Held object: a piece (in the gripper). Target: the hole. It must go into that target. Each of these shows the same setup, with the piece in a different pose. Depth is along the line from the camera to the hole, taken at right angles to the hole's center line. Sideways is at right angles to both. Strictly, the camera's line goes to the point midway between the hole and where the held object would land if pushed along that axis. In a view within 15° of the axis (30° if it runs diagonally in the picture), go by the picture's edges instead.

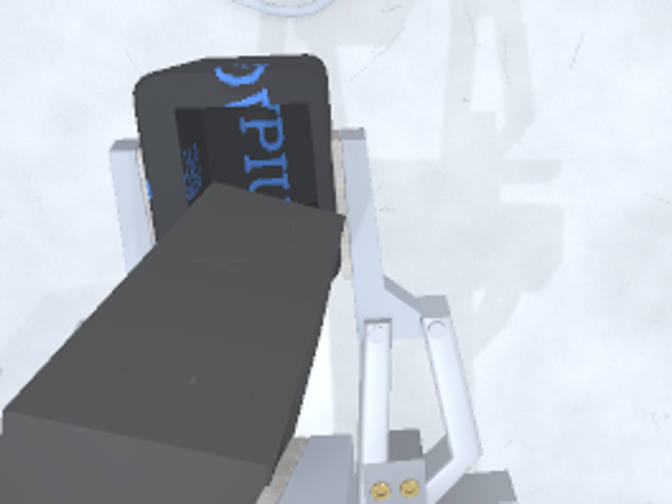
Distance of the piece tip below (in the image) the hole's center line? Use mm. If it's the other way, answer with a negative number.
17.4
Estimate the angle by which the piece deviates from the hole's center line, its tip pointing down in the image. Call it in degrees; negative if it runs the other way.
-3.2
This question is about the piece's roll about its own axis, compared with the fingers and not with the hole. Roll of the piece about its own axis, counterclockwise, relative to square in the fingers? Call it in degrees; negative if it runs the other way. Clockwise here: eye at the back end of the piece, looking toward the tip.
-16.9
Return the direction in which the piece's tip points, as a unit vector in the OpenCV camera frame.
[-0.05, -0.43, 0.90]

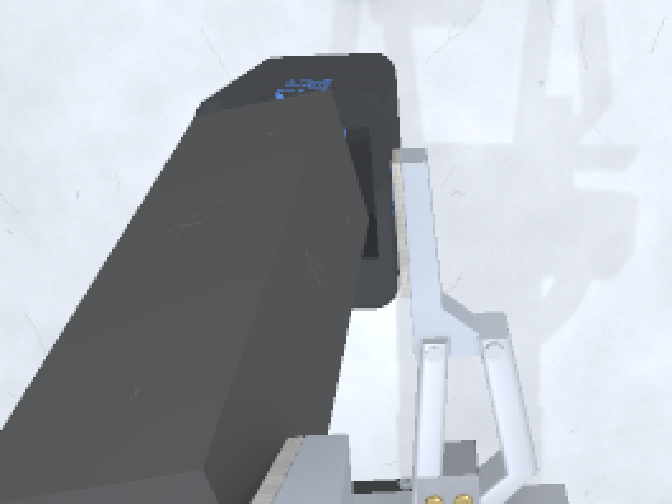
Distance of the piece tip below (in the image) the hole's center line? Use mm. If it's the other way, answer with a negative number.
-8.1
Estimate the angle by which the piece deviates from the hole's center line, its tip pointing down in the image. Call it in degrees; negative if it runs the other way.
-12.1
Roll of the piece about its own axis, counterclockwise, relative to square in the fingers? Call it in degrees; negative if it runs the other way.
10.4
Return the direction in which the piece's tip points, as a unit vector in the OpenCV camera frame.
[0.00, -0.61, 0.79]

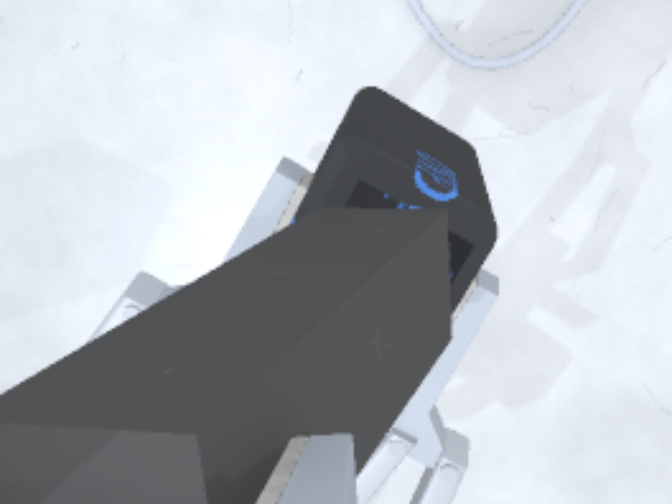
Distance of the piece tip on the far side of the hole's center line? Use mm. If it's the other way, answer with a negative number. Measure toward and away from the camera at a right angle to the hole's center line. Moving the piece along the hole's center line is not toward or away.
0.0
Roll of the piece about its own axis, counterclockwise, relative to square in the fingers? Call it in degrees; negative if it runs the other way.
-0.2
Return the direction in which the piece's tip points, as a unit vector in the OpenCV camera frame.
[0.19, -0.41, 0.89]

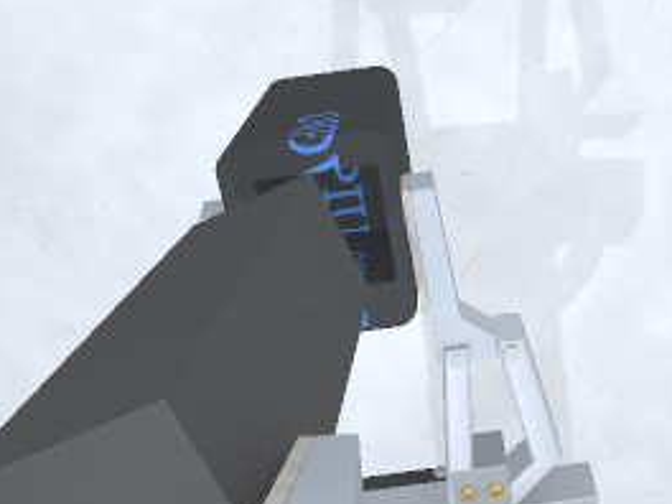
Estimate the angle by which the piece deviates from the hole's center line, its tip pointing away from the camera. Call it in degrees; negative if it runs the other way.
2.1
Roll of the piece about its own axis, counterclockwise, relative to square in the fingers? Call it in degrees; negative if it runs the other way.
21.5
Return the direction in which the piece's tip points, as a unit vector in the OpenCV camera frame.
[-0.02, -0.44, 0.90]

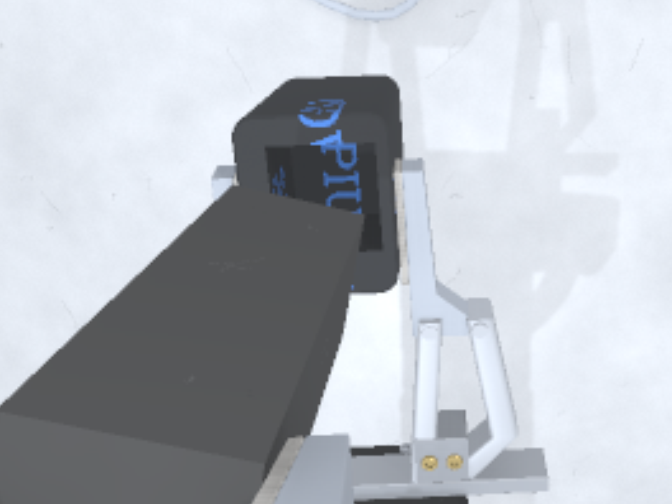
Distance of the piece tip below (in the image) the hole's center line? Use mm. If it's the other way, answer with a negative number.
2.1
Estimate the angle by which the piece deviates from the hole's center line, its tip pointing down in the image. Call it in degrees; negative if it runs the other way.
0.2
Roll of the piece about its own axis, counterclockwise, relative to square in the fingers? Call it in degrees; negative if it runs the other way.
-14.8
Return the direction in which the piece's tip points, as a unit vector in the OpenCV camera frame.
[-0.01, -0.43, 0.90]

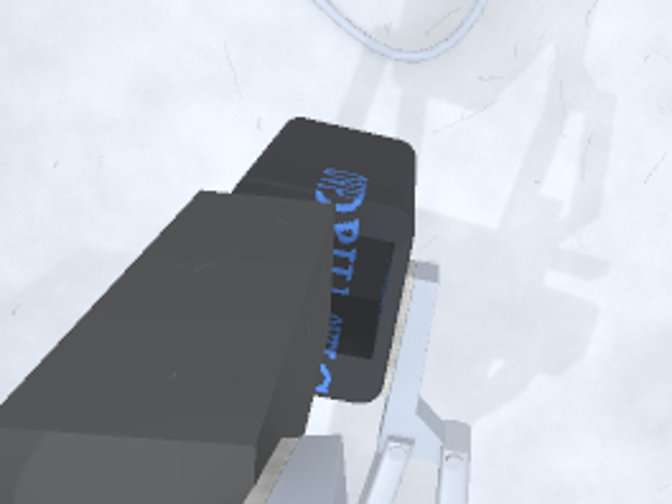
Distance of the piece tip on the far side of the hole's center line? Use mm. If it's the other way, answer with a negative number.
-3.2
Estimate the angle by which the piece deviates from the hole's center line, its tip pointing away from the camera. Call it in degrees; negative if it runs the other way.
0.0
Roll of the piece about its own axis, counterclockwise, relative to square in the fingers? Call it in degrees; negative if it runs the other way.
-8.0
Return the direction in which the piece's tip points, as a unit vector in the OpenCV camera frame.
[-0.06, -0.44, 0.90]

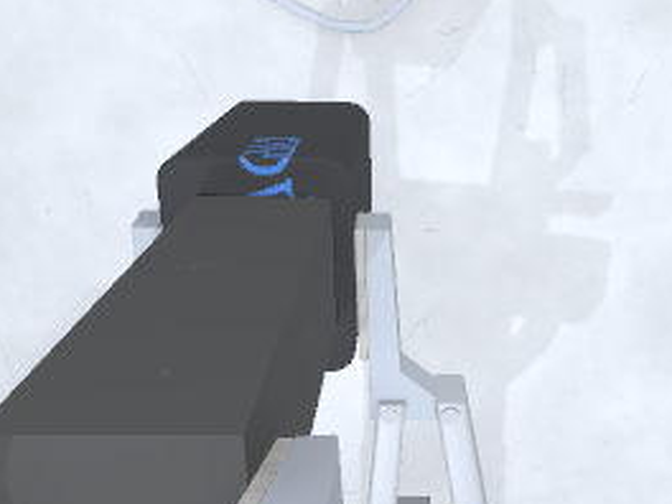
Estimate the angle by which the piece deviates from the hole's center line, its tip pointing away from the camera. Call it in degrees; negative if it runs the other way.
0.0
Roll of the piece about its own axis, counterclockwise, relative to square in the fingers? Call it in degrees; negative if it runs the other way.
-3.1
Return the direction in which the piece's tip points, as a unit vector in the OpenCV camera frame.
[-0.05, -0.43, 0.90]

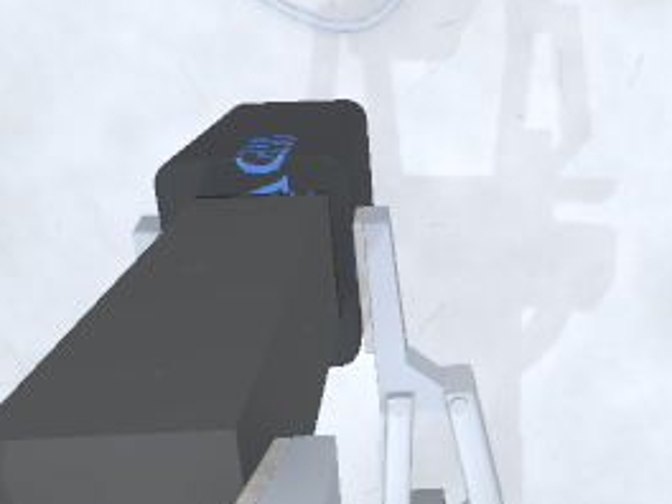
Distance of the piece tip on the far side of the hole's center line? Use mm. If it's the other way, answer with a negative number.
0.0
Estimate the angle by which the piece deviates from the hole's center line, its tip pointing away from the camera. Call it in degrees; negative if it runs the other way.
0.0
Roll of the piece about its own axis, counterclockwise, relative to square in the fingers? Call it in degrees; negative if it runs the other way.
0.0
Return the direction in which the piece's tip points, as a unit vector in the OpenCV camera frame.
[-0.05, -0.43, 0.90]
